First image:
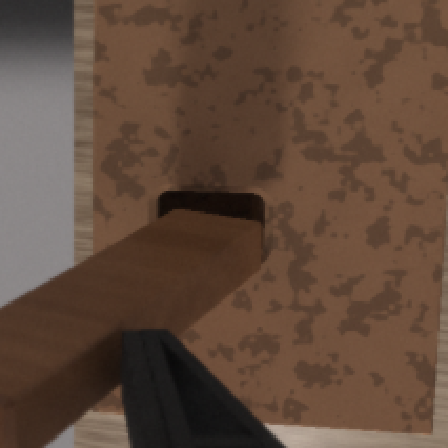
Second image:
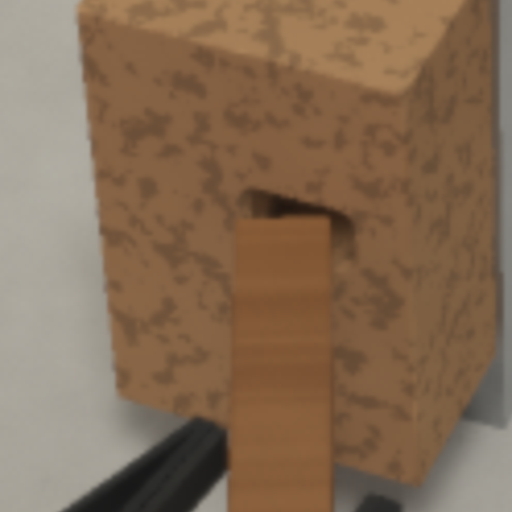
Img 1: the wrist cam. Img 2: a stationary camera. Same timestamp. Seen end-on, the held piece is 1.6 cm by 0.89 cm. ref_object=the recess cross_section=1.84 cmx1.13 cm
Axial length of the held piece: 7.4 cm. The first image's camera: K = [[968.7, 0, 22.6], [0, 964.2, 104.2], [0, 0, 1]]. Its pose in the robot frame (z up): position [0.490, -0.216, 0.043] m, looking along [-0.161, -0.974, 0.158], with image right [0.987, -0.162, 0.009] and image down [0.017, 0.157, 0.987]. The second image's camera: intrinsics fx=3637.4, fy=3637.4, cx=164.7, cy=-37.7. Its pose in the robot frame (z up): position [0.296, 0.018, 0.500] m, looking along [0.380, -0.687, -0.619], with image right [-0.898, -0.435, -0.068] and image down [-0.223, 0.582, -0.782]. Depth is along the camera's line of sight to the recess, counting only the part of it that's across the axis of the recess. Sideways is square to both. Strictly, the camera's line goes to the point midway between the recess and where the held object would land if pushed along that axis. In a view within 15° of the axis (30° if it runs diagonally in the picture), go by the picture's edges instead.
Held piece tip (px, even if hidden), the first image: [217, 238]
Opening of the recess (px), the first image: [210, 225]
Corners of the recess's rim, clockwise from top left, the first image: [156, 191], [266, 195], [264, 258], [155, 254]
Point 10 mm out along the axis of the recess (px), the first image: [211, 242]
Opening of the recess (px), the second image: [297, 230]
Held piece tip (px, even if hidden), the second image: [283, 234]
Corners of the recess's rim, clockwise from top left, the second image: [245, 191], [347, 219], [350, 269], [249, 241]
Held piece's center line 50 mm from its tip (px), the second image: [281, 451]
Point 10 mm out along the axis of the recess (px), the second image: [272, 268]
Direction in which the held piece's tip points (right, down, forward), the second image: [0.03, -0.61, 0.79]
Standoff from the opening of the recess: 3.1 mm
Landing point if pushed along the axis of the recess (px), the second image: [291, 222]
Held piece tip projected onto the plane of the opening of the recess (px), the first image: [216, 233]

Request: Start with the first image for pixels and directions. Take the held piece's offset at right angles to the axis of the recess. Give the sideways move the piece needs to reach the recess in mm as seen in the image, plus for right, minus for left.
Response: -1.0 mm

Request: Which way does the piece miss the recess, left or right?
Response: right

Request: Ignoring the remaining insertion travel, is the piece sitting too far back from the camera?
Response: Yes.

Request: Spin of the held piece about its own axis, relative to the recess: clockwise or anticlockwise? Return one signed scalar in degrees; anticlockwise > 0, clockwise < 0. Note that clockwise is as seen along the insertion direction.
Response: 0

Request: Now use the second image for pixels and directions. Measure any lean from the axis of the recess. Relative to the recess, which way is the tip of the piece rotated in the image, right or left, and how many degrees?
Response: Left, 21 degrees

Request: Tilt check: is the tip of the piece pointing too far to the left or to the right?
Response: left
